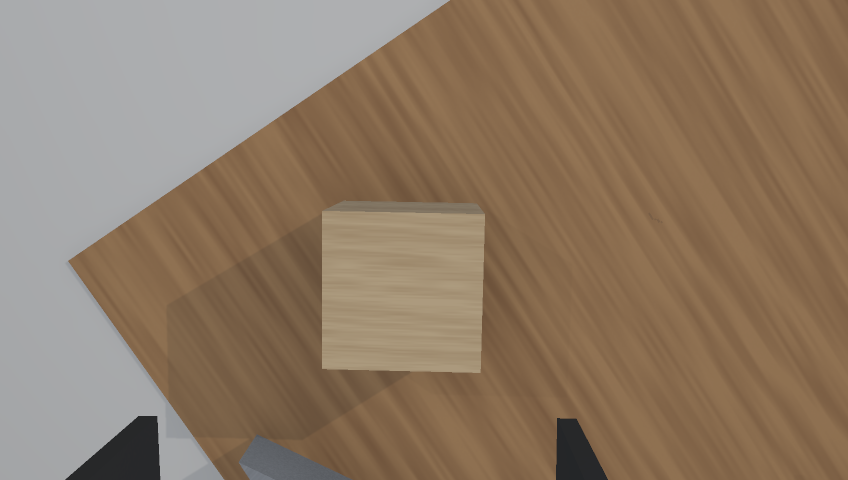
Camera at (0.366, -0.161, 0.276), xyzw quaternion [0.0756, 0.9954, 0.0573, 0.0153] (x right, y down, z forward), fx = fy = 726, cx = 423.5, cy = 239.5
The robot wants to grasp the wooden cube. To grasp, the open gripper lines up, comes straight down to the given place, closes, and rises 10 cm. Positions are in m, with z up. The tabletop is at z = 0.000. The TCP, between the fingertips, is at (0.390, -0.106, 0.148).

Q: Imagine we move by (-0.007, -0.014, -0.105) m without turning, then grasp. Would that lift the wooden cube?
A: Yes
